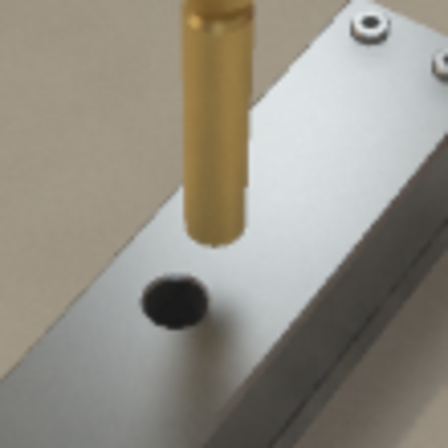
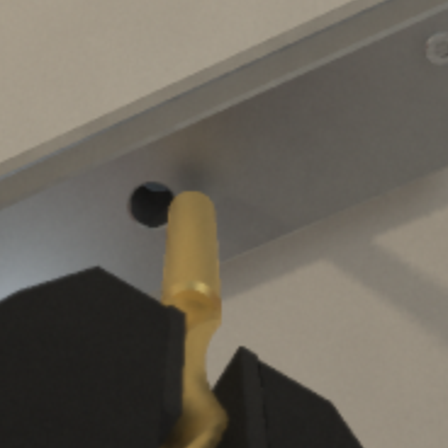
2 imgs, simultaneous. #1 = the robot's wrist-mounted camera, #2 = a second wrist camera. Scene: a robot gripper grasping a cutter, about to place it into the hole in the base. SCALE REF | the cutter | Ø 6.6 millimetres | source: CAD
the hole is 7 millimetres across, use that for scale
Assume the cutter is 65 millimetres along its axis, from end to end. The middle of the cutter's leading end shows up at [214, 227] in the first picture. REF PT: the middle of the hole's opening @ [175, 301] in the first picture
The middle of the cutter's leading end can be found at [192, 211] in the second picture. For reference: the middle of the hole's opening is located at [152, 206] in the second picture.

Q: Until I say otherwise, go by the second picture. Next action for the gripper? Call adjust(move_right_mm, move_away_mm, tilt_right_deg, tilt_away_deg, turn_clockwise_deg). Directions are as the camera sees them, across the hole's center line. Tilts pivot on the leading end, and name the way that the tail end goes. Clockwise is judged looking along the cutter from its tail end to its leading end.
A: adjust(-5.8, 2.5, -1, 0, 0)
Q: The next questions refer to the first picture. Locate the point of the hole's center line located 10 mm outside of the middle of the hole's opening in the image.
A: [173, 239]
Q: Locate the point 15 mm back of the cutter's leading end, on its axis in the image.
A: [216, 122]
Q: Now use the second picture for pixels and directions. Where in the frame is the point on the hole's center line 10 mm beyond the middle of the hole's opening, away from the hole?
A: [147, 232]
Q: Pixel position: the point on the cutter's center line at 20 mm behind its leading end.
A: [191, 274]
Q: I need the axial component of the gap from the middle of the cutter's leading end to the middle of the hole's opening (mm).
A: 7
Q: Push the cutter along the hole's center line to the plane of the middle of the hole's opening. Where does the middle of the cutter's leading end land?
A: [192, 195]
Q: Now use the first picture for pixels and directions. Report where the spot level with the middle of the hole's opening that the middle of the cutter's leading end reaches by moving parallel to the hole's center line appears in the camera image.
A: [215, 268]
